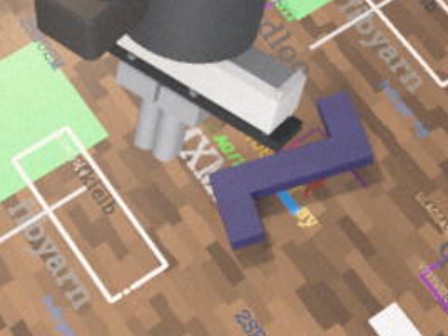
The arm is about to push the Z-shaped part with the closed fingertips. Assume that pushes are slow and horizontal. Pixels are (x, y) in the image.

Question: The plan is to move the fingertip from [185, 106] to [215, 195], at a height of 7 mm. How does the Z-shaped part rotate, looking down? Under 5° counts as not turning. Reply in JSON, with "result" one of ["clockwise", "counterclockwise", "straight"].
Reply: {"result": "counterclockwise"}
